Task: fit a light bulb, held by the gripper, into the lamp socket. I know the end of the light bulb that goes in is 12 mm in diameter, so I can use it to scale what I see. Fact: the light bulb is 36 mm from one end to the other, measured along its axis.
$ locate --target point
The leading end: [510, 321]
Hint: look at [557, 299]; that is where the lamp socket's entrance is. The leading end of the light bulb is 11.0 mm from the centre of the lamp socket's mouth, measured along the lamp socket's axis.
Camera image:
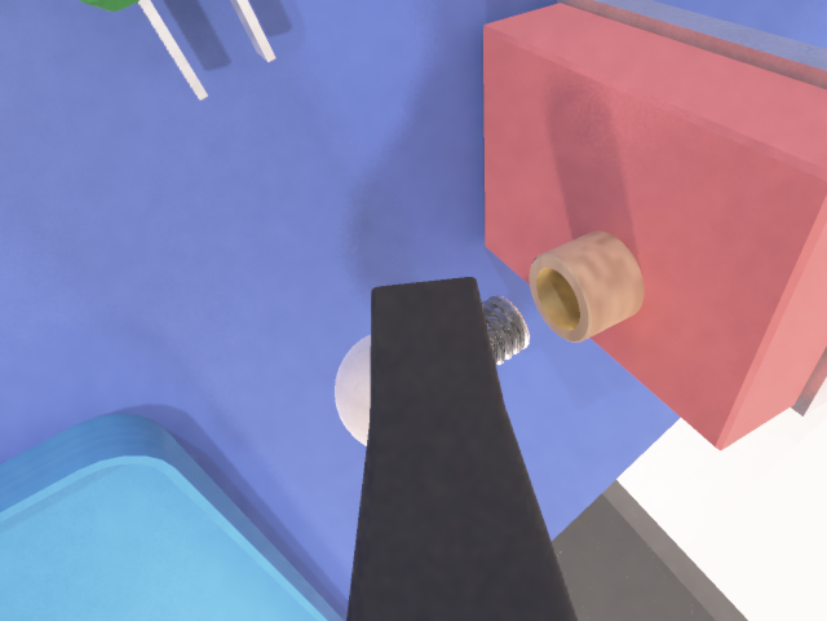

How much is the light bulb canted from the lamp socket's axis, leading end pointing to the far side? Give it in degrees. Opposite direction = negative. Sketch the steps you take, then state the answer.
If it were straight, the light bulb would be seen about 65° from end-on
It's seen about 65° from end-on
Its rear end leans 65 - 65 = 0°
Answer: 0
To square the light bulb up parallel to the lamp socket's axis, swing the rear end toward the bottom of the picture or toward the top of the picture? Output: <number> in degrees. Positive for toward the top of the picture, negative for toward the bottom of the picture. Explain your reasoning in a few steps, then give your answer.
Leading end at [510, 321]
30 mm back along its center line: [375, 403]
If it were straight, that would be at [368, 388]
The difference has a component of 16.2 px toward the bottom of the picture
At about 5.79 px/mm, that's 16.2 / 5.79 = 2.8 mm
Its rear end leans asin(2.8 / 30) = 5° that way, so its leading end points toward the top of the picture
Answer: 5
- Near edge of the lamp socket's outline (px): [573, 291]
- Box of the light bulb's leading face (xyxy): [491, 294, 530, 348]
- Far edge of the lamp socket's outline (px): [542, 306]
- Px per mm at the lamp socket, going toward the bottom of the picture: 5.2
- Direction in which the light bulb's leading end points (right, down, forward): [0.83, -0.47, 0.31]
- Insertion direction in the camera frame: [0.87, -0.38, 0.30]
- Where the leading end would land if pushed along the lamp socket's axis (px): [557, 299]
